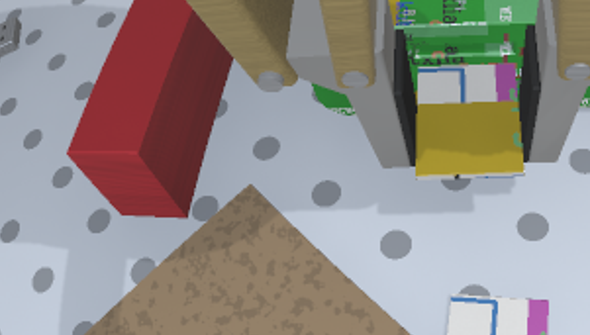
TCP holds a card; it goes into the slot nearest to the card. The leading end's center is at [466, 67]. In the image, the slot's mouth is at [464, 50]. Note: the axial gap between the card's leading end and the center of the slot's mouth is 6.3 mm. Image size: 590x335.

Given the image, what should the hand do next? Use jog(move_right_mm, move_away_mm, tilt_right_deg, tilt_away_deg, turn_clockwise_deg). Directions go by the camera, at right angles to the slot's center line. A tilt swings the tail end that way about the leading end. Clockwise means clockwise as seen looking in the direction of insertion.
jog(-0.4, 0.5, 0, 0, 0)
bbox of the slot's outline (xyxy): [414, 44, 513, 56]
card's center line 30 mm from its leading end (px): [469, 168]
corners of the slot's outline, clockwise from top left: [414, 47], [513, 44], [513, 53], [415, 56]
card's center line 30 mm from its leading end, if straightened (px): [469, 168]
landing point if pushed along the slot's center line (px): [465, 48]
